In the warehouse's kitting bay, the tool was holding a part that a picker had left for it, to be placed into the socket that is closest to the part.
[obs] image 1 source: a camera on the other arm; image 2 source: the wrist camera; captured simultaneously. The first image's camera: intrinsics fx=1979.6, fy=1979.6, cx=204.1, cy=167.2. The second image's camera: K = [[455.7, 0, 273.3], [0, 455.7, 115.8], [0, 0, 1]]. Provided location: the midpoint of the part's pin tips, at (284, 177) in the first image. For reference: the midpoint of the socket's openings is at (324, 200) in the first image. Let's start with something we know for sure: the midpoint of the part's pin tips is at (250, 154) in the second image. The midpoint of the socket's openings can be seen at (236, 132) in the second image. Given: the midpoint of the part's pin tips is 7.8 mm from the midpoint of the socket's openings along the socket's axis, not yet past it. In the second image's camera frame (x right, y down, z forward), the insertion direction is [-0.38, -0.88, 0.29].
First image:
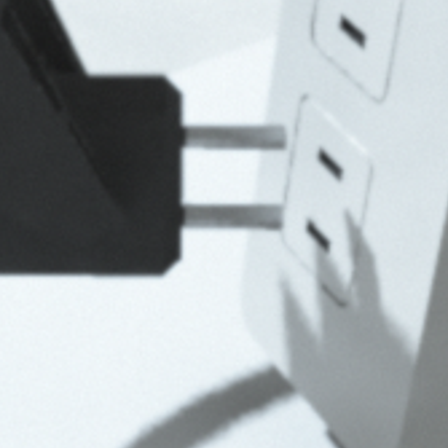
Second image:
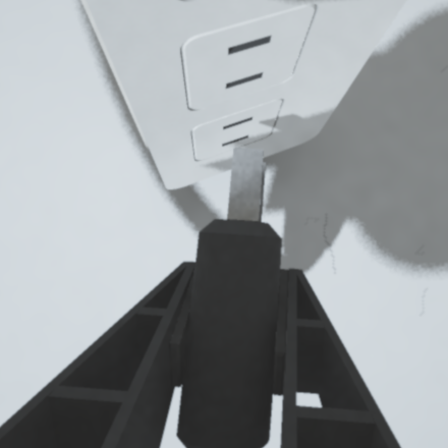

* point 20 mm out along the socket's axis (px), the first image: (206, 220)
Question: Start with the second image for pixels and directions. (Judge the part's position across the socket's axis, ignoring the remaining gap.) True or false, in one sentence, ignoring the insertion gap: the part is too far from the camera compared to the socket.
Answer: False, it is not too far from the camera.
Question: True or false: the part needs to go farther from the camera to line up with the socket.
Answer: True
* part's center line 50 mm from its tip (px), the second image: (229, 409)
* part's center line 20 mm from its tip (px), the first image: (149, 176)
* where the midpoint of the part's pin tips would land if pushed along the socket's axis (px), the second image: (238, 124)
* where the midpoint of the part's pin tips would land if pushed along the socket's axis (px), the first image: (330, 170)
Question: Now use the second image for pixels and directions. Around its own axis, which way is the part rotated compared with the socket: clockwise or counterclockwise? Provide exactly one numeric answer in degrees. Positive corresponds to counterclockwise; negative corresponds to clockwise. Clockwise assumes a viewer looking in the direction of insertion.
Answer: 9
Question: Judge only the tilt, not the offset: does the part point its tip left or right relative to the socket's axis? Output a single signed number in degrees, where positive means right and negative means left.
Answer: 26
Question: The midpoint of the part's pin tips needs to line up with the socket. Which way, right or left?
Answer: left
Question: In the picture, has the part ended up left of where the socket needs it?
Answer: No
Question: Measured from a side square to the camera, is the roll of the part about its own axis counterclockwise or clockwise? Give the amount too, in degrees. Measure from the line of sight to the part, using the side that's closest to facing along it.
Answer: counterclockwise, 5°
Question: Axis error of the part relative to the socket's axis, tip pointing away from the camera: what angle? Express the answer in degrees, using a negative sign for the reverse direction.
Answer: -1
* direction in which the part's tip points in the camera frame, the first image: [1.00, 0.01, 0.03]
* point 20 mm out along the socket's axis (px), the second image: (267, 210)
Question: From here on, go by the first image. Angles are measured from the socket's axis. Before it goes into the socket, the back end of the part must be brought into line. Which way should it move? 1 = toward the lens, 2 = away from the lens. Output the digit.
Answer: 1
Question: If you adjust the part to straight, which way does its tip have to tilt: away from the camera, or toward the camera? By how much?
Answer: Away from the camera, 24 degrees
